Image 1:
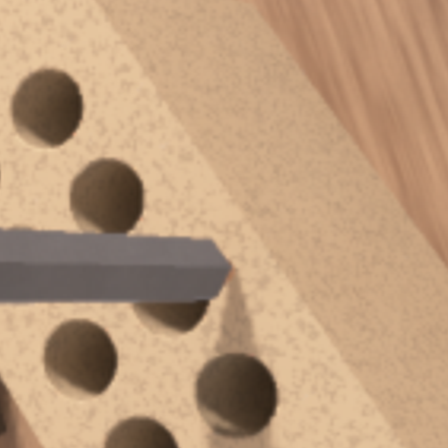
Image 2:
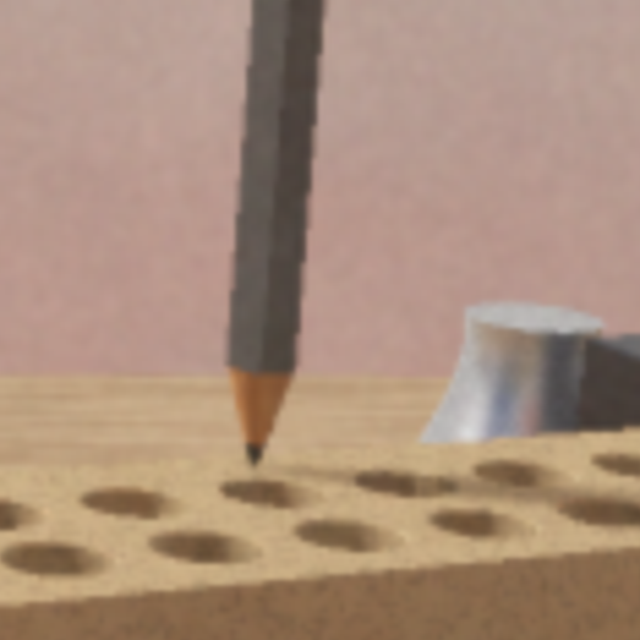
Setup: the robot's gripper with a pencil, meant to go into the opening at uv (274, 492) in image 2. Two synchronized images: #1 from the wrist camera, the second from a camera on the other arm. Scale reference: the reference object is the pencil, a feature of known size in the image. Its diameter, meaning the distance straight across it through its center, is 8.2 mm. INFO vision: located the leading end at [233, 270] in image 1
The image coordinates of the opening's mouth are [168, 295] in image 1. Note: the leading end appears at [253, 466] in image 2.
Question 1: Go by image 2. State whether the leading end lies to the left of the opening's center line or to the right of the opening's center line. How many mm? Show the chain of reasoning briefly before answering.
Leading end at [253, 466], opening at [274, 492]
Gap along the axis ≈ 0.2 mm
Pushed straight in, it lands at [253, 468]
Its miss has a component of 22.7 px left
Scale that way ≈ 9.97 px/mm
Offset = 22.7 / 9.97 = 2.3 mm
Answer: Left, 2.3 mm

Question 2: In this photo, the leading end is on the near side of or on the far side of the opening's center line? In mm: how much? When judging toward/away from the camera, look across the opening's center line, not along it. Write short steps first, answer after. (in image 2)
Image 2: leading end at [253, 466], opening at [274, 492]
Image 1: leading end at [233, 270], opening at [168, 295]
Let g be the gap along the axis, d the offset away from image 2's camera, and s the offset to the right in image 2
s ≈ -2.3 mm
In image 2 it looks 2.4 mm out along the axis: 0.96 g + 0.26 d = 2.4
In image 1 it looks -7.7 mm out along the axis: 0.41 g - 0.91 d - 0.08 s = -7.7
Solving: g = 0.1 mm, d = 8.7 mm
Answer: Far side, 8.7 mm

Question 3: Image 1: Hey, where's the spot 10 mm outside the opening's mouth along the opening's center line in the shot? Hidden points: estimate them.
[133, 295]

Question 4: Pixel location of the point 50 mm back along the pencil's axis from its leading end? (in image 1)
[37, 267]

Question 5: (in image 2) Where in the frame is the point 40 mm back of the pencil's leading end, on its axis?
[283, 75]

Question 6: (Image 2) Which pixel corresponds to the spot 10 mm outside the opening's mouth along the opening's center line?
[281, 393]

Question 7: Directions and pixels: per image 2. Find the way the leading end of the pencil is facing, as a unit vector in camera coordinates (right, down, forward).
[-0.07, 0.96, 0.26]

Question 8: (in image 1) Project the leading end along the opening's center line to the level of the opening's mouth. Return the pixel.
[234, 270]

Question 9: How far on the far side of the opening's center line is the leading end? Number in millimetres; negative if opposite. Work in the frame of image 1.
-8.4

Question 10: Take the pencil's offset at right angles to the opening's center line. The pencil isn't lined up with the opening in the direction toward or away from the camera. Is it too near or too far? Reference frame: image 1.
Too near
